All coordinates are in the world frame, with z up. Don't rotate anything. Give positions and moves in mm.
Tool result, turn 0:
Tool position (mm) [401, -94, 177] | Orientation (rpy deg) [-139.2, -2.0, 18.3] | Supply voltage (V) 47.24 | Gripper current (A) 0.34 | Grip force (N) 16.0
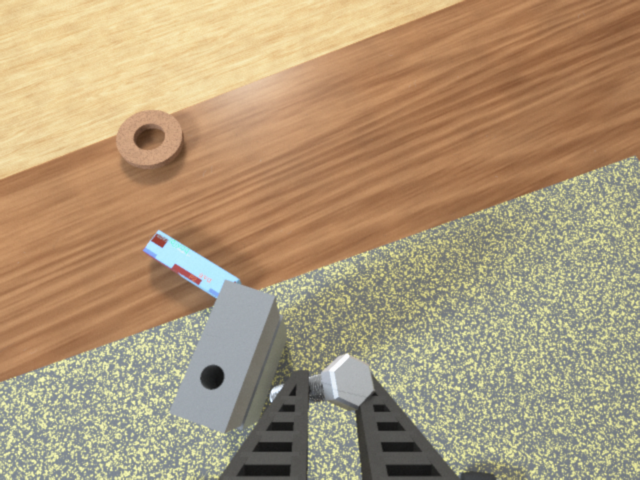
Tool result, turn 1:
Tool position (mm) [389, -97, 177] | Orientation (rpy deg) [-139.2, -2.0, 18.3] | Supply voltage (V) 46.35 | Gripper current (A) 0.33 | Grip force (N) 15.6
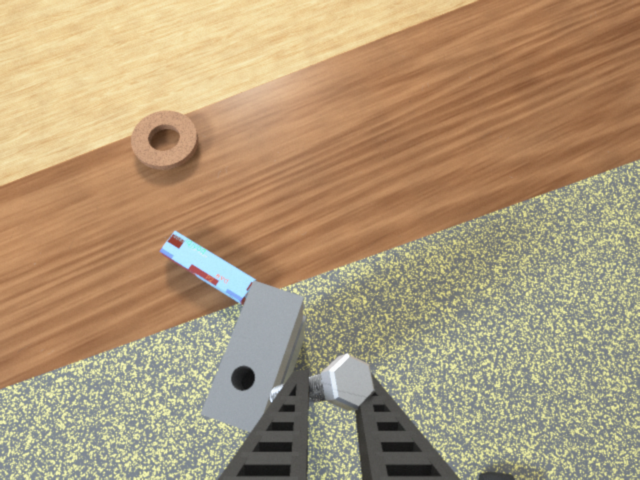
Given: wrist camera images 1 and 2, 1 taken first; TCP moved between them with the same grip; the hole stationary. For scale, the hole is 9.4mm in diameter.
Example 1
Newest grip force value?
15.6 N

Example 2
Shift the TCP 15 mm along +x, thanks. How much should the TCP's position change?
[15, 0, 0]
